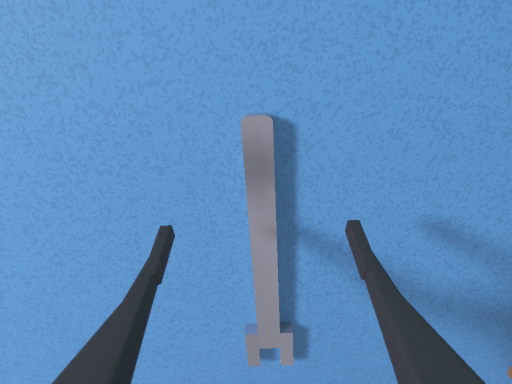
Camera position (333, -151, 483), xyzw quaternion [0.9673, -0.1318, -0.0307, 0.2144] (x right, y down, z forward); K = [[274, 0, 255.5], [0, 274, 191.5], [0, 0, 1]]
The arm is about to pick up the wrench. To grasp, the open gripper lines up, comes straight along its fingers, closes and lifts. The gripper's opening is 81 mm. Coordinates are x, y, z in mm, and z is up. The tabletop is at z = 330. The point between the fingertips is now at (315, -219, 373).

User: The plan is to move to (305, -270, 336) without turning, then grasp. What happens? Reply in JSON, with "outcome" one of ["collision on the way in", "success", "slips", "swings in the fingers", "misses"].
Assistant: {"outcome": "success"}

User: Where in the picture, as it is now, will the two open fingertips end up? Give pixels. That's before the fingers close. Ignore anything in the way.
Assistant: (204, 266) and (324, 262)

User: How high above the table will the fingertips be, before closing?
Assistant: 6 mm
